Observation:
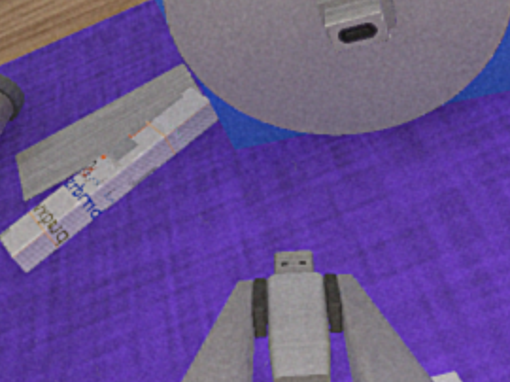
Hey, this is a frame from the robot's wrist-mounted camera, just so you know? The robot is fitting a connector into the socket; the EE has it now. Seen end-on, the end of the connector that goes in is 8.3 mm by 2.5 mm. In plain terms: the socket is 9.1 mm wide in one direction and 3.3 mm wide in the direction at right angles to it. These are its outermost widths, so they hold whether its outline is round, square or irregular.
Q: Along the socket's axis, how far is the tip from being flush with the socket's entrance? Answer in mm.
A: 77 mm
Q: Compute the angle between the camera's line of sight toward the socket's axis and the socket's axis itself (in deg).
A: 36°
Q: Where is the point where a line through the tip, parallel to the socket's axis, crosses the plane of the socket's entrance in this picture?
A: [302, 32]
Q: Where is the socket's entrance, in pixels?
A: [357, 33]
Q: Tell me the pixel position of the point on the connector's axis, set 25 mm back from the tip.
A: [300, 361]
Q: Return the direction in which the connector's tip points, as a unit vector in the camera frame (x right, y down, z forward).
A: [-0.03, -0.69, 0.72]
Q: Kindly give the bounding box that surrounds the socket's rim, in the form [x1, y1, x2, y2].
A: [341, 25, 373, 40]
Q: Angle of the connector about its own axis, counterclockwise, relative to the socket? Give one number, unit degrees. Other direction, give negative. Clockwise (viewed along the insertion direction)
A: -16
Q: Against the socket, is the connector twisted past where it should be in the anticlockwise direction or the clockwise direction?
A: clockwise
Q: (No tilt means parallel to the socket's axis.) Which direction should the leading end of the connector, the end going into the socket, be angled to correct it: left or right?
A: right
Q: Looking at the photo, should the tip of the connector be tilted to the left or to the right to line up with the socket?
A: To the right.
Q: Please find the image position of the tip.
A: [293, 254]
